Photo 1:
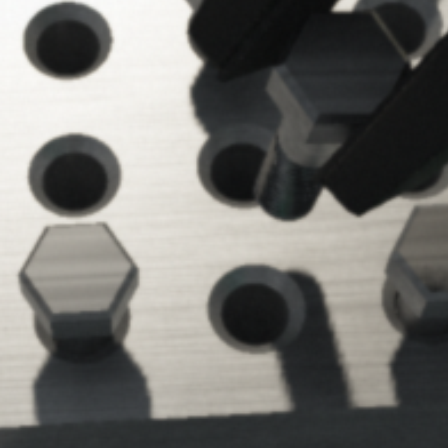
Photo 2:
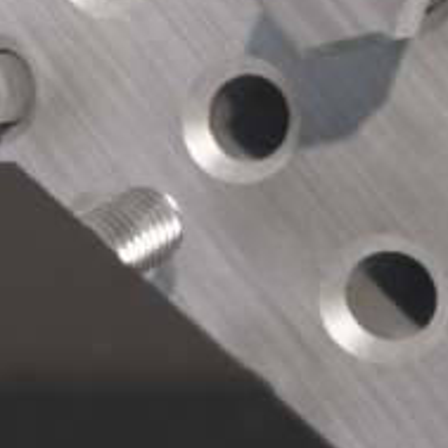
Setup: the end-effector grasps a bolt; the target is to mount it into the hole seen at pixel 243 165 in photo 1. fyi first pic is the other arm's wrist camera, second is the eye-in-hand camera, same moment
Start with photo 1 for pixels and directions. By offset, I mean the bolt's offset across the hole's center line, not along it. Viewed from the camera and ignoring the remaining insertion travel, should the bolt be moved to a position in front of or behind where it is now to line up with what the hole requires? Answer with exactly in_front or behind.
behind

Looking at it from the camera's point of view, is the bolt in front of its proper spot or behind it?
front

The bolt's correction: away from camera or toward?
Away from the camera.

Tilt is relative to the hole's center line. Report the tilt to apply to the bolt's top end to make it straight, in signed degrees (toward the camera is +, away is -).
-4.8°

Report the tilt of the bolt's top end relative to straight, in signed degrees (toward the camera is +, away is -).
+4.8°

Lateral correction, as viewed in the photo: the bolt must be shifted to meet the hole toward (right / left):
Left

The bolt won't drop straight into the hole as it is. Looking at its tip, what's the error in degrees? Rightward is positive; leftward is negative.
-5.3°

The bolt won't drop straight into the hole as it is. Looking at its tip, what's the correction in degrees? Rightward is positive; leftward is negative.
+5.3°
